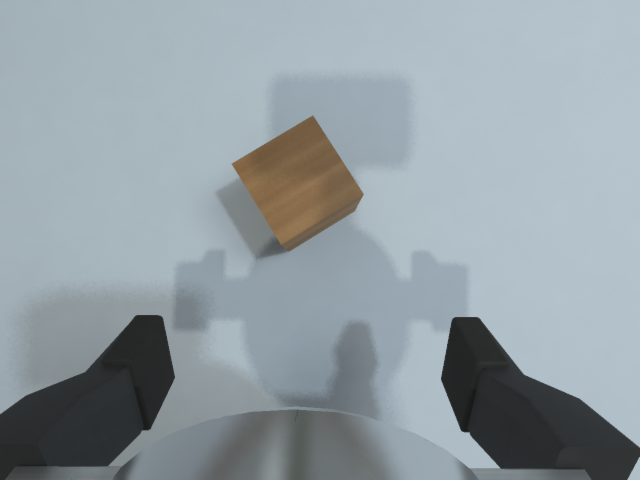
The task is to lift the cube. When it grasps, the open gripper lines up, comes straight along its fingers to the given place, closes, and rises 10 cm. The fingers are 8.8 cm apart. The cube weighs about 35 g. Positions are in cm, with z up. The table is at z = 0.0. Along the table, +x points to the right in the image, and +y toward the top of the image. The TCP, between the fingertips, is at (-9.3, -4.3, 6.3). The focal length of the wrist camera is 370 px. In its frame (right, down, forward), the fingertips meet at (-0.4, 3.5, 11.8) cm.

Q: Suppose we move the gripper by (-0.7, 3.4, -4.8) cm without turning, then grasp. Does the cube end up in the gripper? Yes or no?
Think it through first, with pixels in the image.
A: Open fingertips: (200, 251) and (392, 252)
Their height above the table: 1.5 cm
Way in: clear.
The fingers overlap it by 1.7 cm from their tips.
They only catch its edge, so the first finger pushes it aside.
Answer: No
